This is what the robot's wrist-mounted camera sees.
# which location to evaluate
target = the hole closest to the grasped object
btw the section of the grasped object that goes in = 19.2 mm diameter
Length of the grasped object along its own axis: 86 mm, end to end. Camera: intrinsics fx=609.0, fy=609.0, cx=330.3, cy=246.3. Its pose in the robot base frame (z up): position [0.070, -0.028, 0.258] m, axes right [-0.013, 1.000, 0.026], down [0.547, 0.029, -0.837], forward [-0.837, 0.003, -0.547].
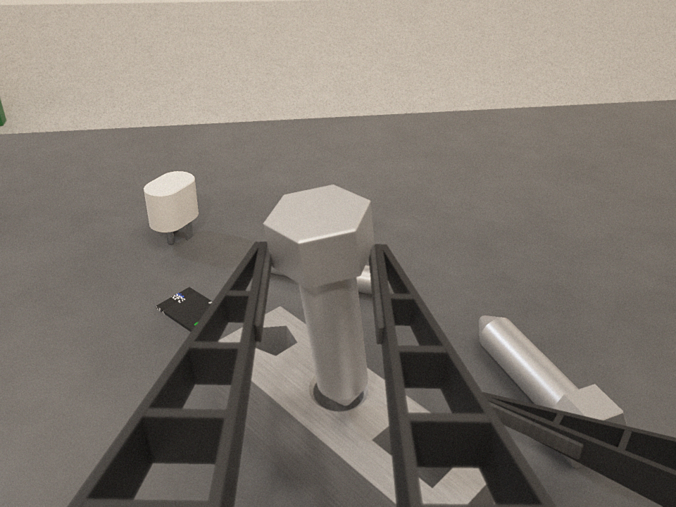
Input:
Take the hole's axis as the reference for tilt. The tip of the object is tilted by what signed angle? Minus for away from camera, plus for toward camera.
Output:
-1.8°

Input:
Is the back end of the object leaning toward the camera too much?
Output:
Yes

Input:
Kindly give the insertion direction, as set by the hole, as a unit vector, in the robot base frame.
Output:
[0.00, 0.00, -1.00]

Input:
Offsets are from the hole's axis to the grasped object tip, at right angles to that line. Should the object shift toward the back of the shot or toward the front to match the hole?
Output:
Toward the back

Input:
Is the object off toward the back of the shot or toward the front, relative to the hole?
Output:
Toward the front

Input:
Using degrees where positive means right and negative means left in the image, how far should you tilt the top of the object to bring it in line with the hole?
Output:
8.0°

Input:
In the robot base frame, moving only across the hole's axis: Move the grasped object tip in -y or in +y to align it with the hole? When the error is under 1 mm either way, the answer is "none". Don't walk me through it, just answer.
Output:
-y

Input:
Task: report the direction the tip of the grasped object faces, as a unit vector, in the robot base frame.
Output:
[-0.03, 0.14, -0.99]

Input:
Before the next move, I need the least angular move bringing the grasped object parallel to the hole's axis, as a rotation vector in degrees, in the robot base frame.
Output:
[-8, -1, 0]

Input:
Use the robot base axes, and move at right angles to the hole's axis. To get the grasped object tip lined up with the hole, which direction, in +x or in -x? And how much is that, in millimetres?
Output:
-x, 9.1 mm
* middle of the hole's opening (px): [338, 388]
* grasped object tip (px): [345, 400]
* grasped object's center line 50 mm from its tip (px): [330, 300]
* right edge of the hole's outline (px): [364, 390]
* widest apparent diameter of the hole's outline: 51 px
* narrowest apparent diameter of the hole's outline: 38 px
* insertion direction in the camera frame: [-0.03, 0.84, 0.55]
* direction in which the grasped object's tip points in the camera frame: [0.11, 0.82, 0.56]
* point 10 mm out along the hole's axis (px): [339, 370]
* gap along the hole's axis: 3.2 mm
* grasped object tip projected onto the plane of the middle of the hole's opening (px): [345, 406]
